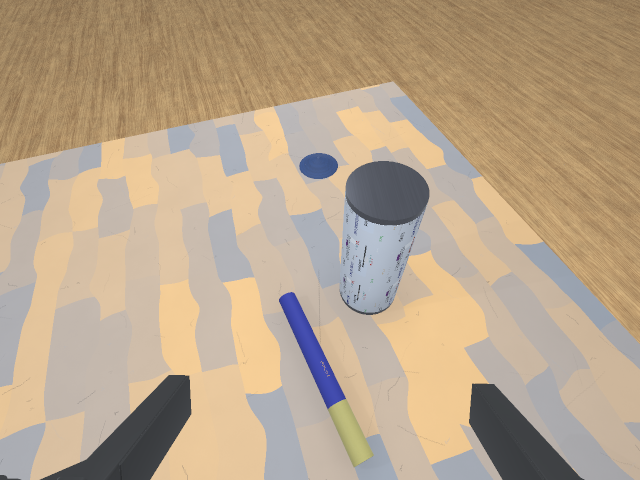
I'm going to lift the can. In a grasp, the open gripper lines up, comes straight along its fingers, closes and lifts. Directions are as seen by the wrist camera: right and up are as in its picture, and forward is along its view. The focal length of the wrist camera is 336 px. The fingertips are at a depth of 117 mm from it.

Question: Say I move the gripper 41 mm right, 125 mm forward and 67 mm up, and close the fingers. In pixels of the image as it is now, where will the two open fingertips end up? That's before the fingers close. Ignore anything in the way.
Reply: (313, 222) and (449, 224)

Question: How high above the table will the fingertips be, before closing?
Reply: 100 mm

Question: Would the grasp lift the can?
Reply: Yes
